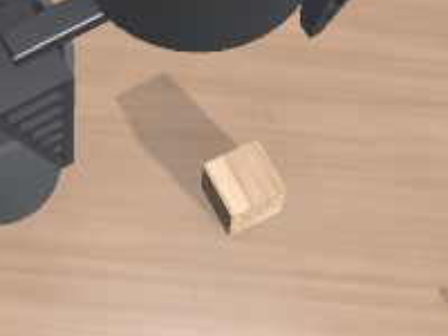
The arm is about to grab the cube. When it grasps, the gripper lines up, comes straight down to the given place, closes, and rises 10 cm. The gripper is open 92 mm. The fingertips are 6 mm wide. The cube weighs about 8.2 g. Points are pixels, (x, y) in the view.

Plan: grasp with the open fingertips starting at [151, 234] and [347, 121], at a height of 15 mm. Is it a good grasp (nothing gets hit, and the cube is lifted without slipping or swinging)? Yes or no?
Yes
